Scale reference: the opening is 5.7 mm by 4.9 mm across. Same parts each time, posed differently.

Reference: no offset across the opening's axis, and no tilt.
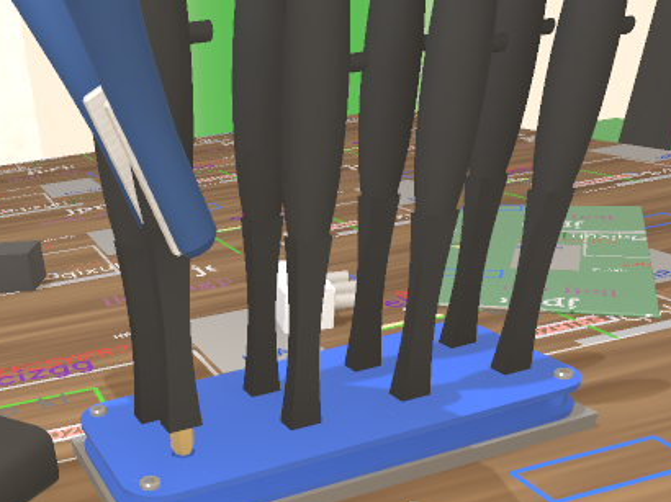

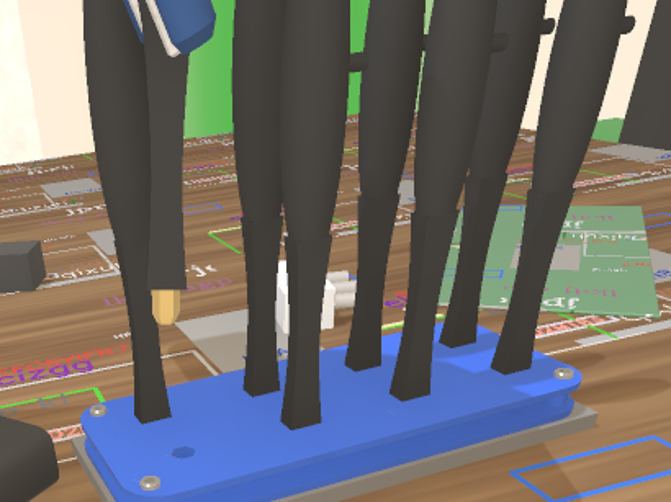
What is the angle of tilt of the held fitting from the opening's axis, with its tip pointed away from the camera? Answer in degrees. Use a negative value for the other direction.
-2
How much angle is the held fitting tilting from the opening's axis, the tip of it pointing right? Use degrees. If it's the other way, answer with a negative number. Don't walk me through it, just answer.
-5
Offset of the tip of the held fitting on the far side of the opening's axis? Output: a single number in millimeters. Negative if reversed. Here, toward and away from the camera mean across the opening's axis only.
0.4
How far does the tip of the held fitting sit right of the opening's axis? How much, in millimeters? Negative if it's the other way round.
-1.6
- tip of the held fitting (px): (165, 322)
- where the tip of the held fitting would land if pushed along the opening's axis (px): (176, 452)

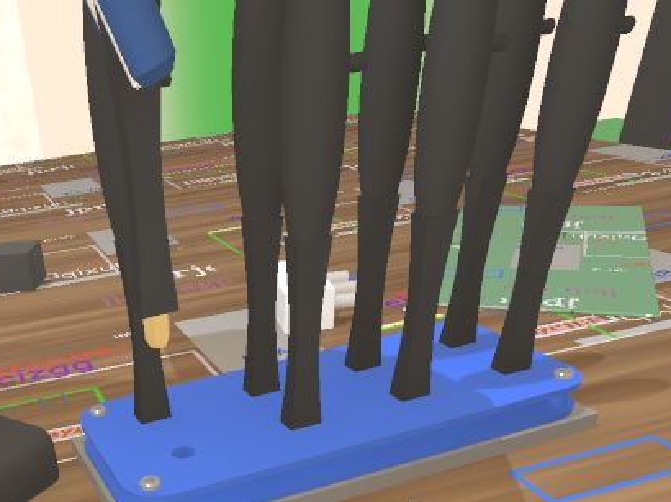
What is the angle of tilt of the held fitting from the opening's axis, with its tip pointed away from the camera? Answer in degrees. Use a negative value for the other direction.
0
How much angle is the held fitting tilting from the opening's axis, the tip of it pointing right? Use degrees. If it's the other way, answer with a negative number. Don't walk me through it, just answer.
0
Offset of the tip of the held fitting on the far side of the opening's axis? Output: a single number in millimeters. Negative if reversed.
-1.3
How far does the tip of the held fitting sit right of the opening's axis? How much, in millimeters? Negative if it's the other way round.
-3.3
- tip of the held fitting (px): (158, 345)
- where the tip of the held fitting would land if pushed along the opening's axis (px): (168, 456)

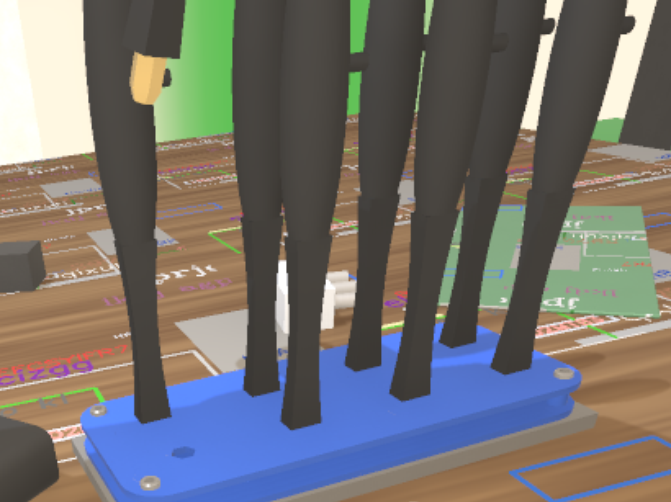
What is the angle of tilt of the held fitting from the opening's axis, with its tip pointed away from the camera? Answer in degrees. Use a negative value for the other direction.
7
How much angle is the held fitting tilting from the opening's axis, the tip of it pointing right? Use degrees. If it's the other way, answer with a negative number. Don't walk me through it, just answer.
-17
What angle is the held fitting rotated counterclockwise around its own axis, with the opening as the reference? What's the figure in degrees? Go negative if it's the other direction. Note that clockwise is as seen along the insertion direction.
23
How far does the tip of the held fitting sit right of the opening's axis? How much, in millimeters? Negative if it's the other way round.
-2.3
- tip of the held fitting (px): (142, 101)
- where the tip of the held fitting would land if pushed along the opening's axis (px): (173, 453)

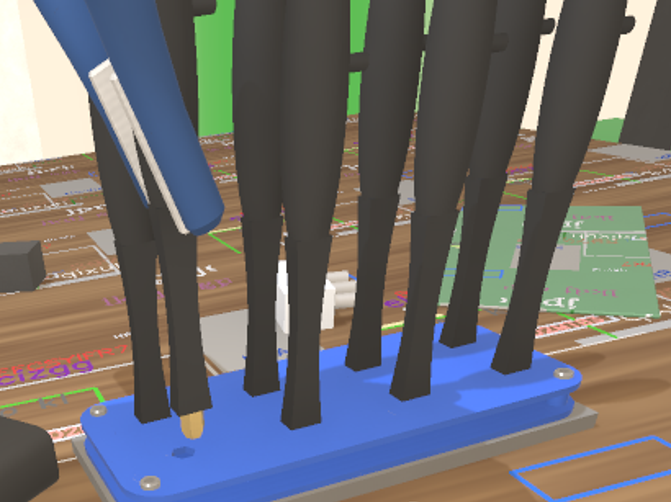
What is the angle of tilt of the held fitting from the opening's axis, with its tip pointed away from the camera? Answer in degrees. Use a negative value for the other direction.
0
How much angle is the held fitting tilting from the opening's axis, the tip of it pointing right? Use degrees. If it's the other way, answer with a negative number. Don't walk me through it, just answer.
1
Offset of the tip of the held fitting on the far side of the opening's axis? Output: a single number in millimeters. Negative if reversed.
1.1
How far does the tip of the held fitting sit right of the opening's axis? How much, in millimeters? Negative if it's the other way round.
2.5
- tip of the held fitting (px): (193, 435)
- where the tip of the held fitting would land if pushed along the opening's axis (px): (194, 449)
